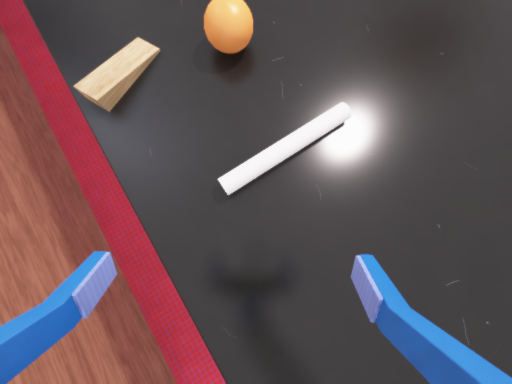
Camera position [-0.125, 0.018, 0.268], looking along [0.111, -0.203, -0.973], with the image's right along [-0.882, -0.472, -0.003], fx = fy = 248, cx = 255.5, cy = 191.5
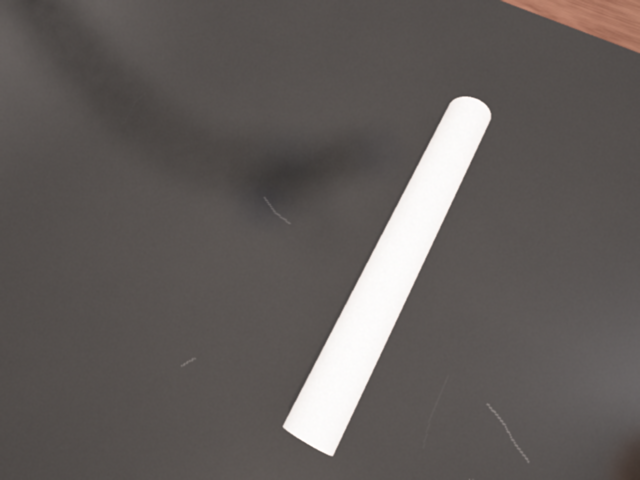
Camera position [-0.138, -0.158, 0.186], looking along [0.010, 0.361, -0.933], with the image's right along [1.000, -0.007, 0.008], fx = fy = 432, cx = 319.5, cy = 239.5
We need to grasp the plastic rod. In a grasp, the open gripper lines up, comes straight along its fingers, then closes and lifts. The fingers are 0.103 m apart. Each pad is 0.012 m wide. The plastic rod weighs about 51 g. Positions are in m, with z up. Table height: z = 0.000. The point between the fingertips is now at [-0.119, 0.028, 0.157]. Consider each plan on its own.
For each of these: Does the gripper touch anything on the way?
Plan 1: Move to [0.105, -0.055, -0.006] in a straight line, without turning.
Yes
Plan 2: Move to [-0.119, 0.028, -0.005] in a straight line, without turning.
Yes
